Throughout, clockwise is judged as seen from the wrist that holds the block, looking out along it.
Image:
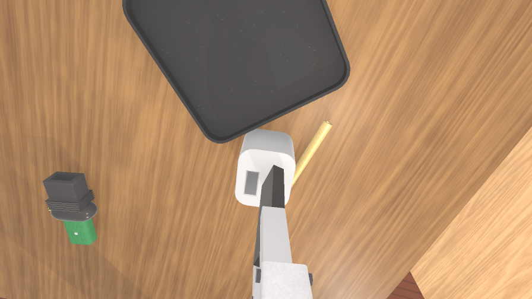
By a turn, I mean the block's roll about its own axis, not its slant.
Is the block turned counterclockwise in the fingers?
No
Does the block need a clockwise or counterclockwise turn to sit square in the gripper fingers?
Counterclockwise
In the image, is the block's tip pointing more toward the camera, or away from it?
Away
